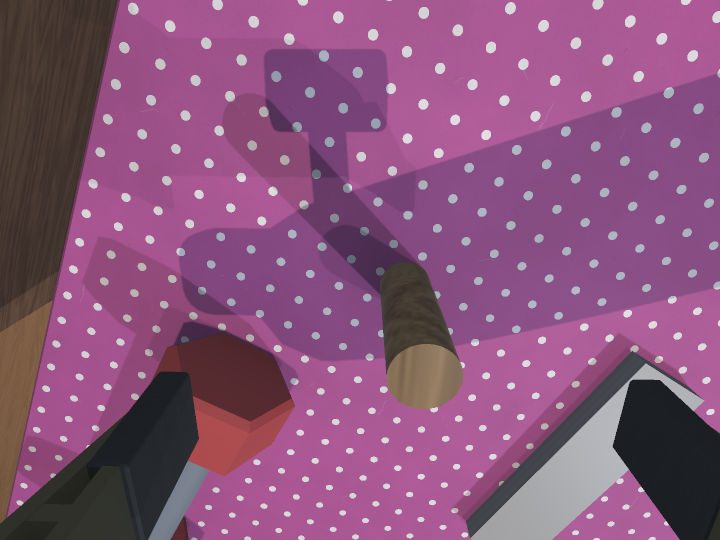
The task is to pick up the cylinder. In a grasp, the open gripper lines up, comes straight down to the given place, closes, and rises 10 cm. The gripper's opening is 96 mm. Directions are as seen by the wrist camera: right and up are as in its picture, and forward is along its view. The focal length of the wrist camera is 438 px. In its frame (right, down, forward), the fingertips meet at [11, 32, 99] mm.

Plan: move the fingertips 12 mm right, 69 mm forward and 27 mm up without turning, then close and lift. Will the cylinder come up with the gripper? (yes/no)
no

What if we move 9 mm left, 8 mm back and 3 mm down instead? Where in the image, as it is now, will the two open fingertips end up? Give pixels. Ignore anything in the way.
[134, 436] and [598, 444]
